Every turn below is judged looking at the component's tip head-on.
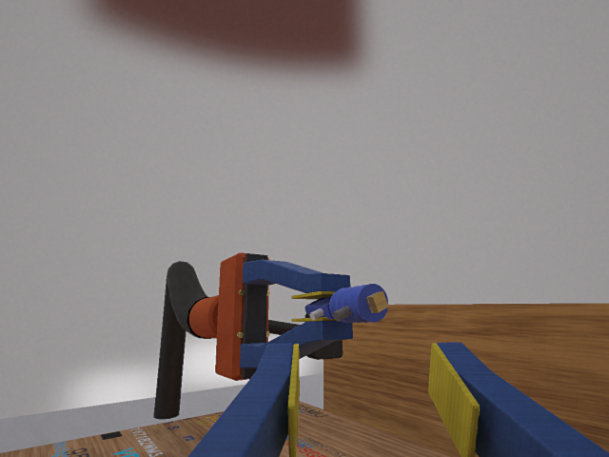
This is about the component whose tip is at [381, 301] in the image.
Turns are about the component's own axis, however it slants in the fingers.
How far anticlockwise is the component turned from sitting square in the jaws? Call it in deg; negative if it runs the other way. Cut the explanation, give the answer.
21
